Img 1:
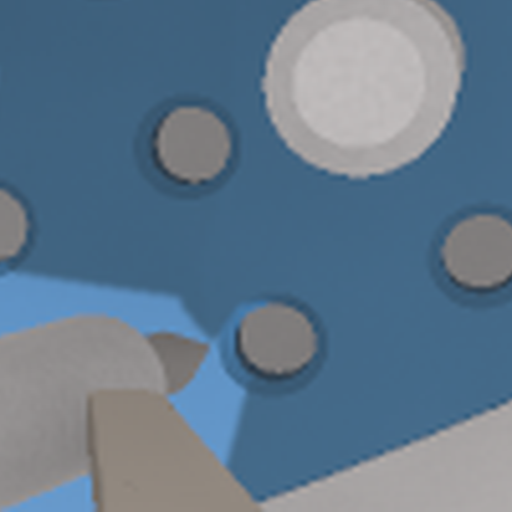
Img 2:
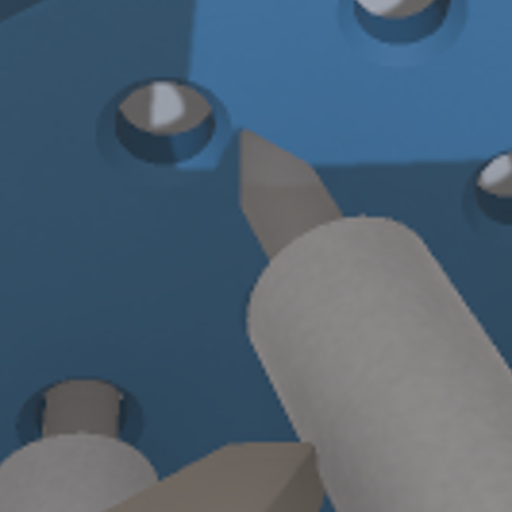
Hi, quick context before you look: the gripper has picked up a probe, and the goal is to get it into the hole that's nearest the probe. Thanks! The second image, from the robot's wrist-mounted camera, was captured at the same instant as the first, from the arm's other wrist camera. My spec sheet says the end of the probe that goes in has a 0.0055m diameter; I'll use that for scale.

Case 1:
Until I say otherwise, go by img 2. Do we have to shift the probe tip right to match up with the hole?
No

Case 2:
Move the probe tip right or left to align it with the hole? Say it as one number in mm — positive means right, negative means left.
-5.6

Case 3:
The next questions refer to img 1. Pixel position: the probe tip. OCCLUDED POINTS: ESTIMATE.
(205, 347)

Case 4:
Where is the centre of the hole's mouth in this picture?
(273, 345)

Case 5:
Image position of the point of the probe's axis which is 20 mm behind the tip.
(102, 385)

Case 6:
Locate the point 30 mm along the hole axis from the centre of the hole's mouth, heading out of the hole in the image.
(230, 413)

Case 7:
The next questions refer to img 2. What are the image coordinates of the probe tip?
(245, 134)

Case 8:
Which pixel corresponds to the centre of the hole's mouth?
(164, 133)

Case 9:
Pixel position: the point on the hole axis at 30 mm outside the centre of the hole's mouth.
(153, 410)

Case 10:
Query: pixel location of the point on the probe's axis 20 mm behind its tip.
(335, 286)

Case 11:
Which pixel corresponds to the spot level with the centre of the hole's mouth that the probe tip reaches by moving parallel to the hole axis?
(245, 122)

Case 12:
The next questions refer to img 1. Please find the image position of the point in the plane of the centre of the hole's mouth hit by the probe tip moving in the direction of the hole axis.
(207, 344)
